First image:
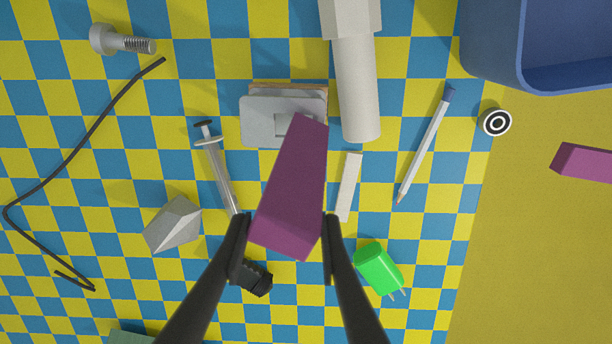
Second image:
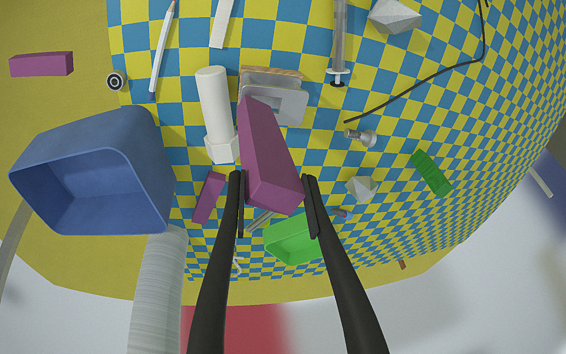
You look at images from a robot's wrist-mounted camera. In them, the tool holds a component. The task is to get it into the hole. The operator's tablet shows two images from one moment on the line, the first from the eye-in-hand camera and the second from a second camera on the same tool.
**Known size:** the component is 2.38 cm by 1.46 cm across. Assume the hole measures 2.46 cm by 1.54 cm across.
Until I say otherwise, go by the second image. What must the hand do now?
Swing the component's tail end 4 degrees left and 5 degrees to the far side, pivoting on its tip. Turn it 22 degrees counterclockwise, as seen from its tail end. Move the component 10.0 mm right and 2.1 mm to the far side. Then slide it straight in.
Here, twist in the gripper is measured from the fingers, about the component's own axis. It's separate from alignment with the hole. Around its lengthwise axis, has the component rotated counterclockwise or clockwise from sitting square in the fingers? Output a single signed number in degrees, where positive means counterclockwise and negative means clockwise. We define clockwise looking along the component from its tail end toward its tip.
-23
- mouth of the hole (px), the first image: [293, 126]
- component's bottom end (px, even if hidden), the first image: [308, 128]
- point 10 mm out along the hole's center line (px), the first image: [291, 130]
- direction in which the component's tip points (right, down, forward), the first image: [0.09, -0.48, 0.87]
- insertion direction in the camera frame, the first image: [0.05, -0.40, 0.92]
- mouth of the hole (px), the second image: [265, 105]
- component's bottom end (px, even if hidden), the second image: [253, 107]
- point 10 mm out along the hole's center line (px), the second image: [266, 110]
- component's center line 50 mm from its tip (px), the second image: [260, 137]
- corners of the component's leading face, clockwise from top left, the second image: [244, 95], [269, 106], [261, 119], [237, 108]
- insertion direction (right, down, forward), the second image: [-0.14, -0.70, 0.70]
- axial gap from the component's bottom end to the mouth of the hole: 4.9 mm
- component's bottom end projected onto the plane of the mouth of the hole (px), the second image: [253, 104]
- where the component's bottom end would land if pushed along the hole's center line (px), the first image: [308, 126]
